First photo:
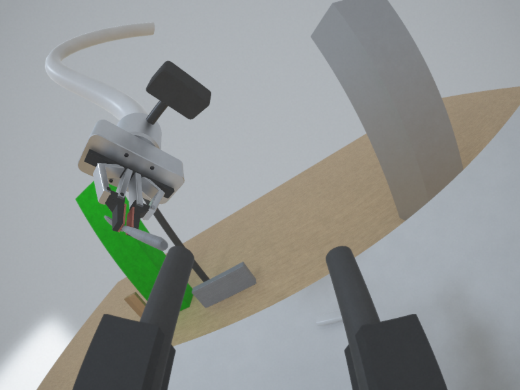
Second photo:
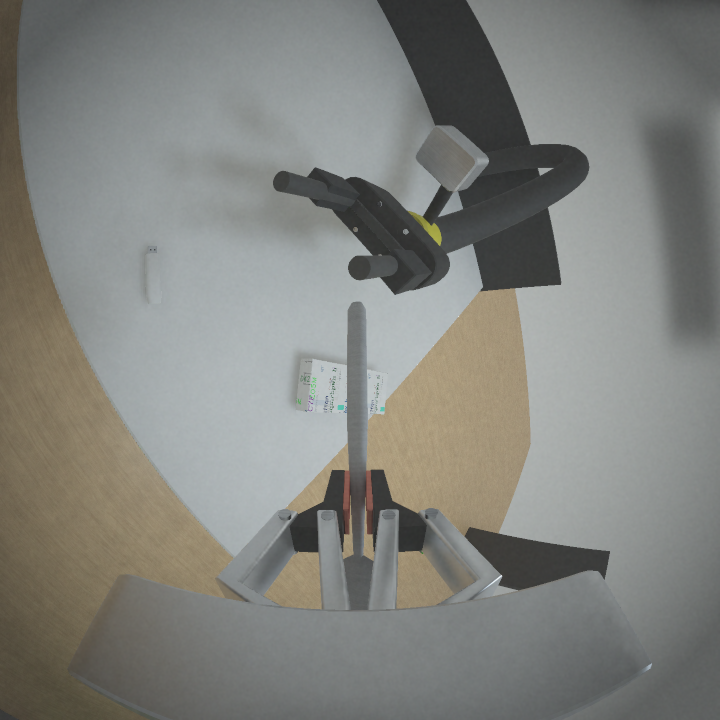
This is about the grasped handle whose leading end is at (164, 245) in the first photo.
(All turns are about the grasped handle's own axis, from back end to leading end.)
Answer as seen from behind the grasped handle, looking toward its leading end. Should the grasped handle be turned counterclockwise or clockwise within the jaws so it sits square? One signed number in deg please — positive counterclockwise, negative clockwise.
-20.7
